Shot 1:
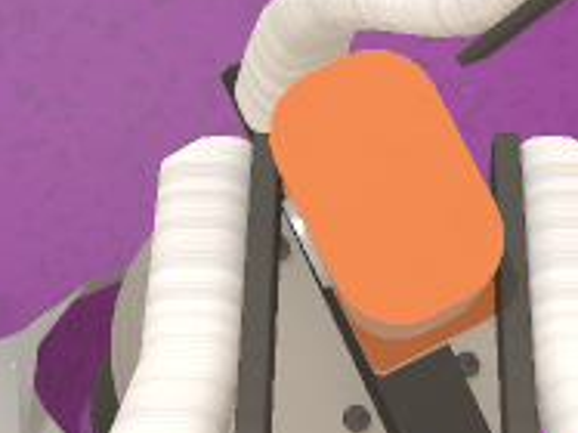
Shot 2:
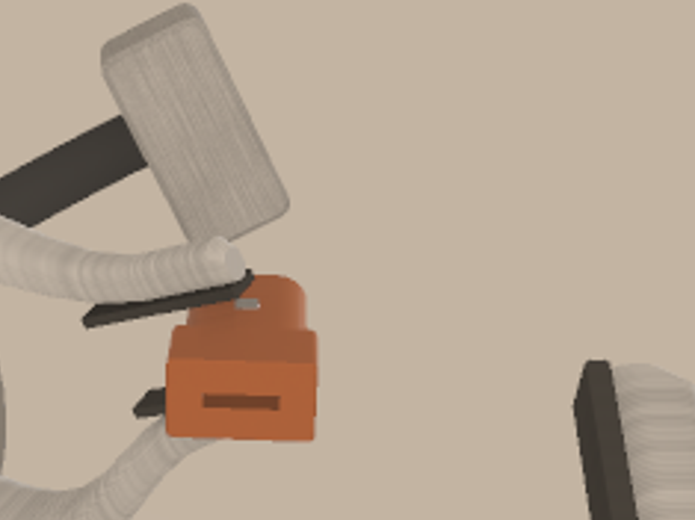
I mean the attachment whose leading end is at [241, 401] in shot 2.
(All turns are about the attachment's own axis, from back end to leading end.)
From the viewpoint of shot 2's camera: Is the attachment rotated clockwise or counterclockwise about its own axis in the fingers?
clockwise
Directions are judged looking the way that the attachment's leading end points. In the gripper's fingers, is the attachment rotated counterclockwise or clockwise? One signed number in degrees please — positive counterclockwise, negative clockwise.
27
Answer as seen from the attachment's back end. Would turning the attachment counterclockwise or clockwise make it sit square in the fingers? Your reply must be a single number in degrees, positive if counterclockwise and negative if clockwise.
-27
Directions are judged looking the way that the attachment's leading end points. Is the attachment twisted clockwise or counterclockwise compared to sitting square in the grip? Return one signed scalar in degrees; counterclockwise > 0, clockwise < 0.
27
